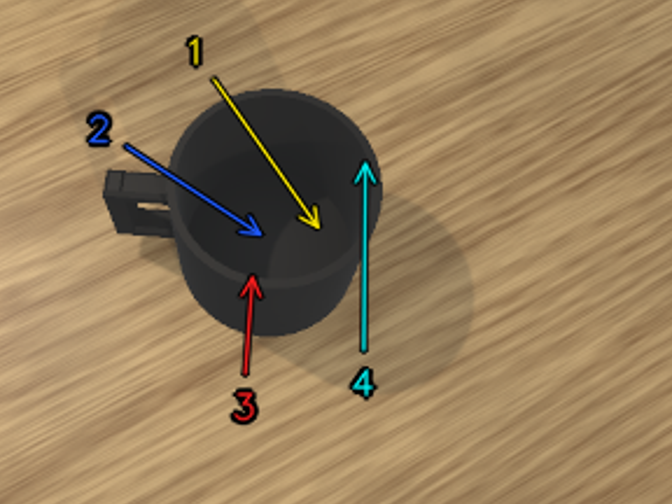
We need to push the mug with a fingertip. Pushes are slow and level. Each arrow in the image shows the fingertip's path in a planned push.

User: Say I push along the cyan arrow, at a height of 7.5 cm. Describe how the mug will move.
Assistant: It slides, and turns counterclockwise by about 30° (seen from above).
